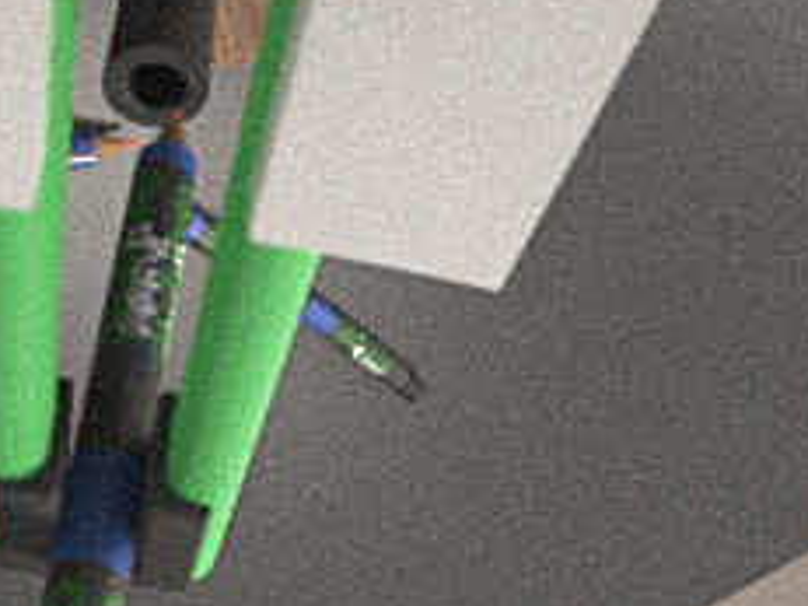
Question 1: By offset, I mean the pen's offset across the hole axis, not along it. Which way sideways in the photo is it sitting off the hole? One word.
right
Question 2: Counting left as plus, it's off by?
-3.9 mm
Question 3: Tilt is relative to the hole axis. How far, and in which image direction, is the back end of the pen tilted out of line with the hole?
2° to the left
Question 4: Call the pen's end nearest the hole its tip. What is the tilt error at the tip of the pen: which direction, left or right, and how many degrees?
Right, 2°
